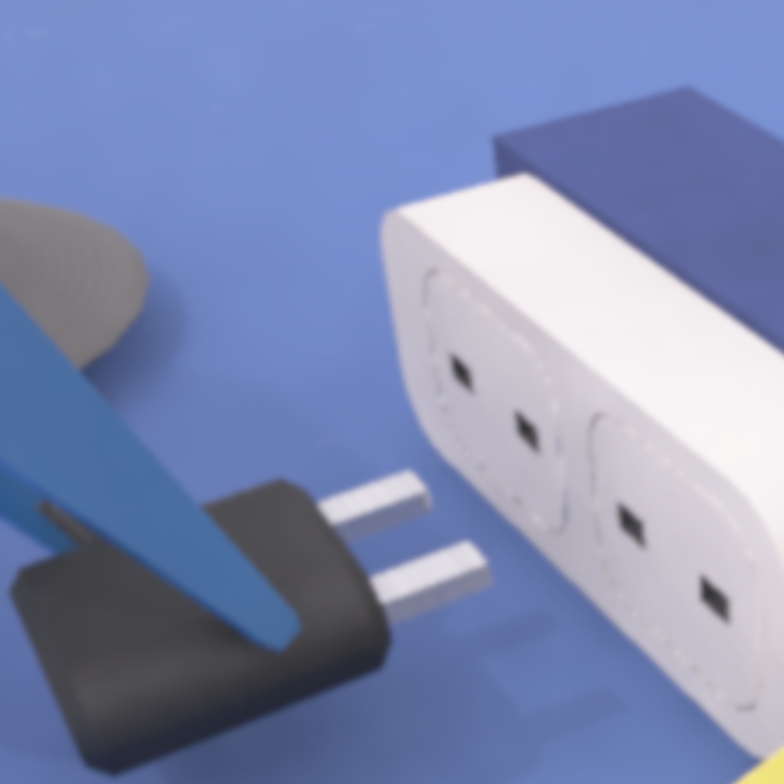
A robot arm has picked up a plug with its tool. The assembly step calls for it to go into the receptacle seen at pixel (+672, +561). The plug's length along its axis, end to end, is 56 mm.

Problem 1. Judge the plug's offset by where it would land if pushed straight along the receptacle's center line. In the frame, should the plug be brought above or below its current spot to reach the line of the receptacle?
Below
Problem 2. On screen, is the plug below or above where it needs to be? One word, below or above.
above
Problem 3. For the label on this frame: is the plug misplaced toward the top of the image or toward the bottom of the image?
Top
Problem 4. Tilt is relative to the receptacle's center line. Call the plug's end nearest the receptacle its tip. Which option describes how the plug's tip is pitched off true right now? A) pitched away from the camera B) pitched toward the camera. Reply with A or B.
B
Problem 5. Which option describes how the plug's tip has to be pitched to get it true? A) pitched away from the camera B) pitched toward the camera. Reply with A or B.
A
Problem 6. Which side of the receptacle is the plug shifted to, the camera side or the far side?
The far side, 16 mm.
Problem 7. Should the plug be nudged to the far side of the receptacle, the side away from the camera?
No
